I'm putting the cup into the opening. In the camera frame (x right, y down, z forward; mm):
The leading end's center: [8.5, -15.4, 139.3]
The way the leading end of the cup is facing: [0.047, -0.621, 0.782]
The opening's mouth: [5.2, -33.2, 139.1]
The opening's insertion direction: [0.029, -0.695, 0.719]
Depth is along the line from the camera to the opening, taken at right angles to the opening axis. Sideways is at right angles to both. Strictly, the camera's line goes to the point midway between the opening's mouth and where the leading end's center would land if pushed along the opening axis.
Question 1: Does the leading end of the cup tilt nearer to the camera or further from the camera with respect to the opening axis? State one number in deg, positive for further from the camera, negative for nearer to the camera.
6

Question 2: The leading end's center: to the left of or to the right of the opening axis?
right

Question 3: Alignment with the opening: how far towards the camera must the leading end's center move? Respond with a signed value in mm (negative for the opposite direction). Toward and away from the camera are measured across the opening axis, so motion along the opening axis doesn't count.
13.1

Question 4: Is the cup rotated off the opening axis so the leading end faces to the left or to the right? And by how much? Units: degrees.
right, 1°
